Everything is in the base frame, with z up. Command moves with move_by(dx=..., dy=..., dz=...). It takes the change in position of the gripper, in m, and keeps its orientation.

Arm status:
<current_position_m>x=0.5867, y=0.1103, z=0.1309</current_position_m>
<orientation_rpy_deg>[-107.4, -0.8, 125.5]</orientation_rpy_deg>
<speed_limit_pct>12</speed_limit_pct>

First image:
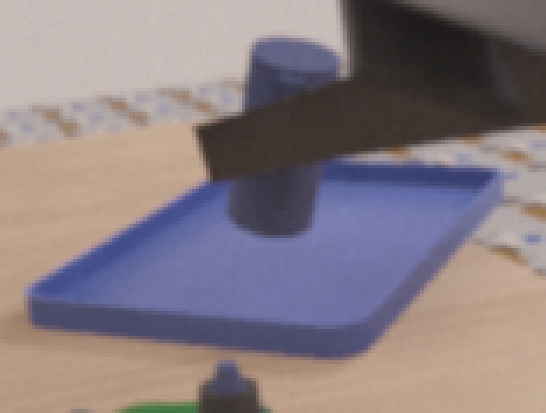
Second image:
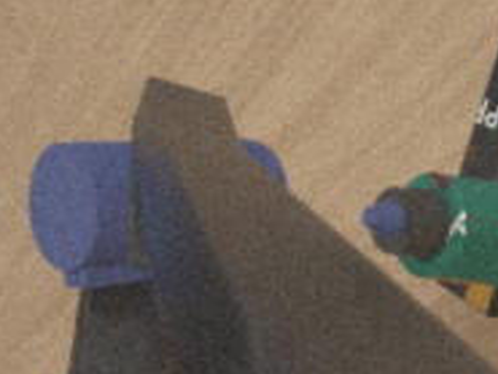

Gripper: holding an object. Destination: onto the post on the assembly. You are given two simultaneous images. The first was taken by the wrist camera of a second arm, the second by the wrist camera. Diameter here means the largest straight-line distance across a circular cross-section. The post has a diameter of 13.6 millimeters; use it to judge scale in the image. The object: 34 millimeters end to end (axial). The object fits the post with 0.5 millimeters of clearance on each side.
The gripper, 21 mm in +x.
move_by(dx=0.0210, dy=0.0000, dz=0.0000)
